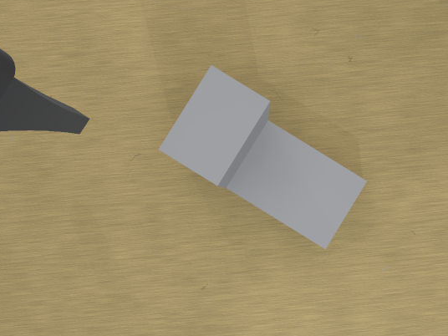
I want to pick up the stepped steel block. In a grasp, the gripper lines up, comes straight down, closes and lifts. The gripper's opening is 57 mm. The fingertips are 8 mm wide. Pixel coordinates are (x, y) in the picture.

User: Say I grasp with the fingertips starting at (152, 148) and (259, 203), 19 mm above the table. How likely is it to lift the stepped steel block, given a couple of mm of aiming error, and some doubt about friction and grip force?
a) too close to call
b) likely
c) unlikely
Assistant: b
